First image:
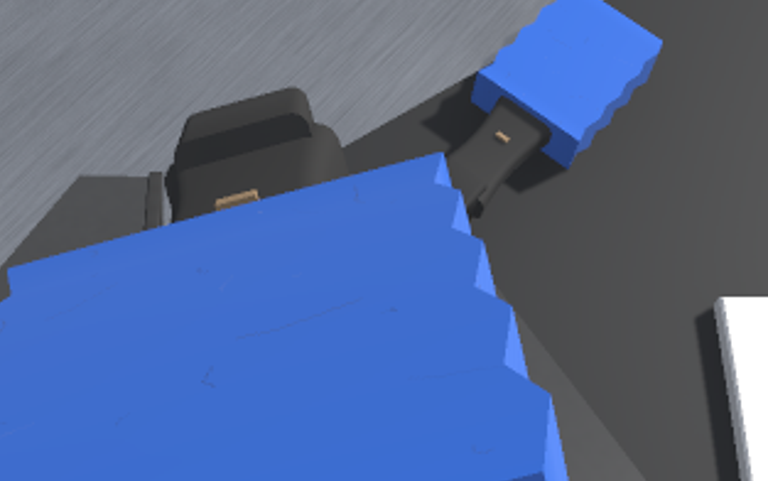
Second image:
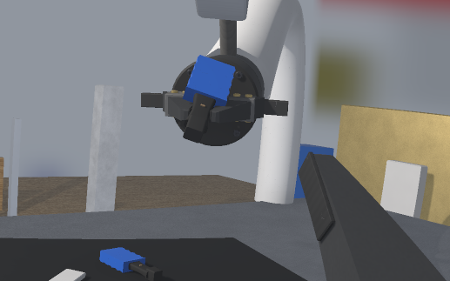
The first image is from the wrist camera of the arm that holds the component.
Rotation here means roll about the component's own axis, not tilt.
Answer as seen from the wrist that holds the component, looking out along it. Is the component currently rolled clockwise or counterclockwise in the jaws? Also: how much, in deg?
counterclockwise, 19°
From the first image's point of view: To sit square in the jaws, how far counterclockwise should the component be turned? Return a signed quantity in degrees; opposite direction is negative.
-19
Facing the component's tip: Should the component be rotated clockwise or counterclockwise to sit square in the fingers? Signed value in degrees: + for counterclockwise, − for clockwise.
19
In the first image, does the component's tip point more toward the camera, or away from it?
away
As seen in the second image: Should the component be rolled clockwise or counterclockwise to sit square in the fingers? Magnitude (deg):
counterclockwise, 19°
